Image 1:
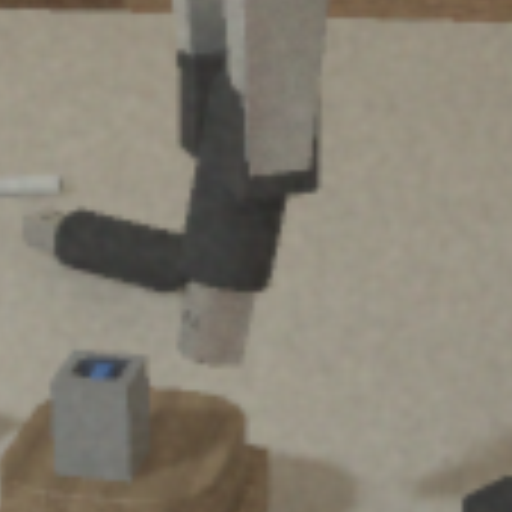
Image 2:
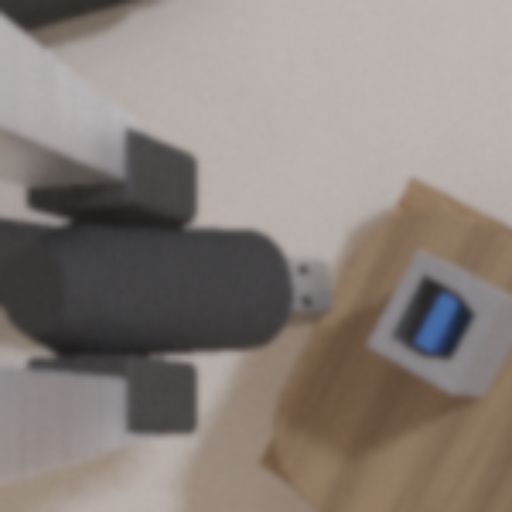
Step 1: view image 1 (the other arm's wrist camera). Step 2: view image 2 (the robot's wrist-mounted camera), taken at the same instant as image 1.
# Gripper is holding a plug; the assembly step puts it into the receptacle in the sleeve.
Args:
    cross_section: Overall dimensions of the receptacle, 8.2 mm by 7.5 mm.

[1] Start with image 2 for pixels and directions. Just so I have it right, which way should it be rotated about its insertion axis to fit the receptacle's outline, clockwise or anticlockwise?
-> Clockwise
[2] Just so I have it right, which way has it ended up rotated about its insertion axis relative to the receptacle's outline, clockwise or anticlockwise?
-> Anticlockwise
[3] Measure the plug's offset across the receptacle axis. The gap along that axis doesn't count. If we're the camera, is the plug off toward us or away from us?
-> away from us
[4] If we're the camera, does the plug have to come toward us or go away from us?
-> toward us
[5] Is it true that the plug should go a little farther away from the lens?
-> No
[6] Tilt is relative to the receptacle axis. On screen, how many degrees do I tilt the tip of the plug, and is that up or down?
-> 7.5°, down
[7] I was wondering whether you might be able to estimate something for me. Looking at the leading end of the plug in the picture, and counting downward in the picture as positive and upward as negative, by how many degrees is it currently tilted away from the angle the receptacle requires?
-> -7.5°
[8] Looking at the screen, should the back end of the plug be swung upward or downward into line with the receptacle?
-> upward
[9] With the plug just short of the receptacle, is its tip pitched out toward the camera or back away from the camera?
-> Out toward the camera
